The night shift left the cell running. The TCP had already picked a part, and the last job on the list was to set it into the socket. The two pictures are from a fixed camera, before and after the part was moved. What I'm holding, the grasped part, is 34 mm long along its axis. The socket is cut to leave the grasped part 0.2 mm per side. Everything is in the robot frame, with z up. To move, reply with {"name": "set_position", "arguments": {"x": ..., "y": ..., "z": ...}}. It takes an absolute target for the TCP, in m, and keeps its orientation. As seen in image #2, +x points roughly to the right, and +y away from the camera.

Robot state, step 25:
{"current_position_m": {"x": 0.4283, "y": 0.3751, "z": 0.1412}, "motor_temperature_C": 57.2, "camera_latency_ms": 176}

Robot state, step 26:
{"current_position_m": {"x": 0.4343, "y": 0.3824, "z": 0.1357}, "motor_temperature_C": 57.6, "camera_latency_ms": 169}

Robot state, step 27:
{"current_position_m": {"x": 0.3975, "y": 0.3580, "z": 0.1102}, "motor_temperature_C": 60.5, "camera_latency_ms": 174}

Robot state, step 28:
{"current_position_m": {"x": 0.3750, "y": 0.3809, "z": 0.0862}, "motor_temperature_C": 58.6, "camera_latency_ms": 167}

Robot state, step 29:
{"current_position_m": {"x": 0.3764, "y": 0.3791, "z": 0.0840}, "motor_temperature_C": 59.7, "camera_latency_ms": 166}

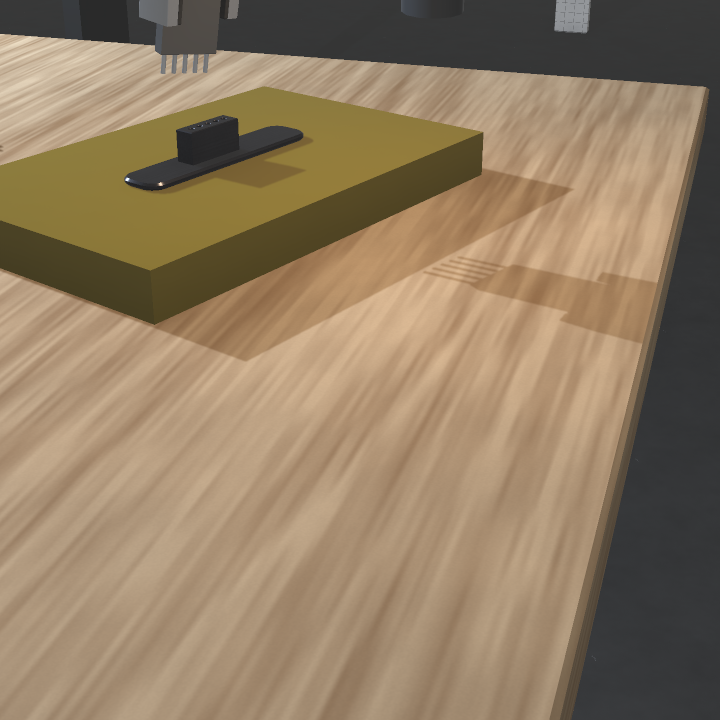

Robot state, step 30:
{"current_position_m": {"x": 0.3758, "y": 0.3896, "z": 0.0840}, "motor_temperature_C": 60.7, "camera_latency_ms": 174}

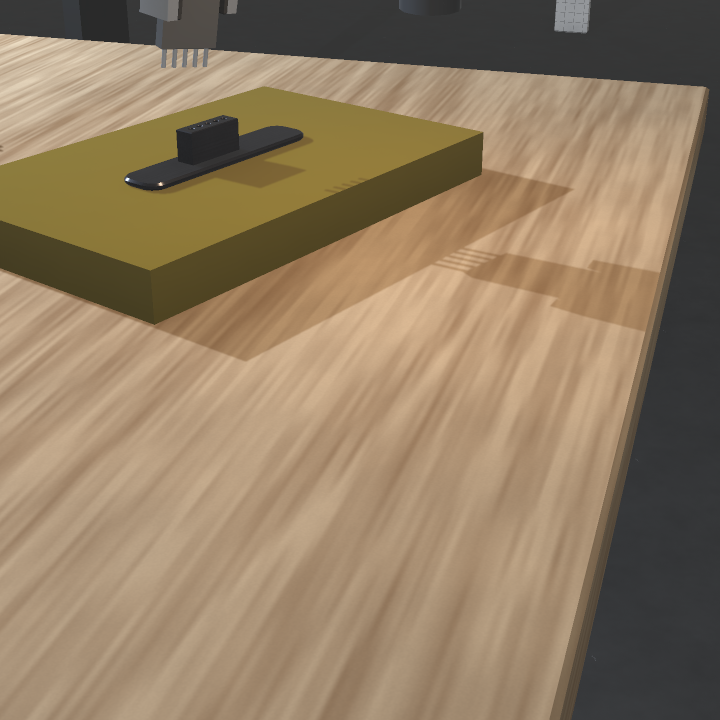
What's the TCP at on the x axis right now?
0.3758
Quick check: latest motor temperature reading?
60.7 C
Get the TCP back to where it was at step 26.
{"name": "set_position", "arguments": {"x": 0.4343, "y": 0.3824, "z": 0.1357}}
